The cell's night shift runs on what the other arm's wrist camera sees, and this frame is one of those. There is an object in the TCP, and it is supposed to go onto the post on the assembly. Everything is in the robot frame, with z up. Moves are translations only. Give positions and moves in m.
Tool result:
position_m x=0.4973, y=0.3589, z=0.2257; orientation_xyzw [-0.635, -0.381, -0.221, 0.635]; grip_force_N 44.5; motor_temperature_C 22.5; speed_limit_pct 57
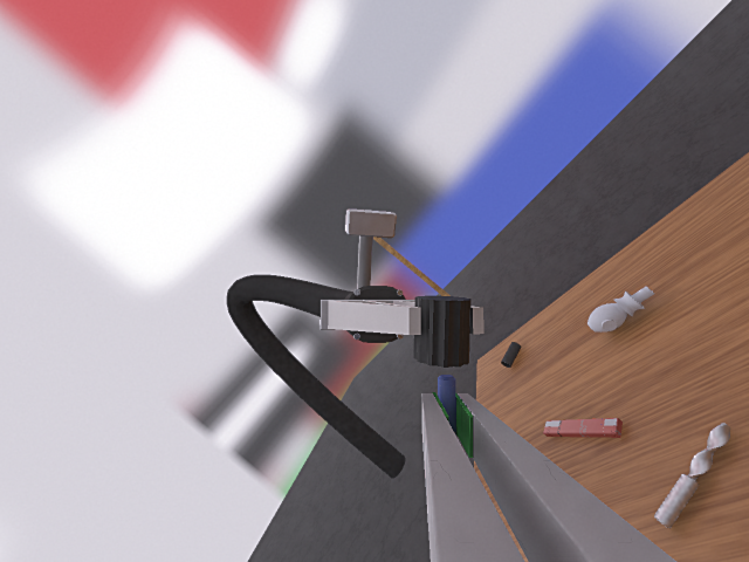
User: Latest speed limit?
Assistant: 57%
